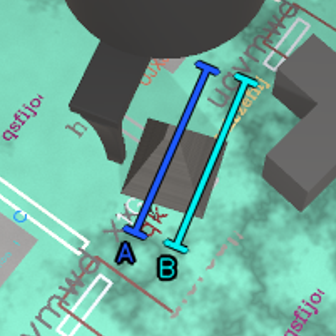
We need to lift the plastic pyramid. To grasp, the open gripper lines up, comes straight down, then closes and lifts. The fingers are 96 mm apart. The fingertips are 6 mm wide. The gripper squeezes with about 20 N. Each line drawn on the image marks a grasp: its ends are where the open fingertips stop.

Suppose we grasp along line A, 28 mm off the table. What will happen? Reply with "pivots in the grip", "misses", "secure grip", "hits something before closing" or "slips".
secure grip
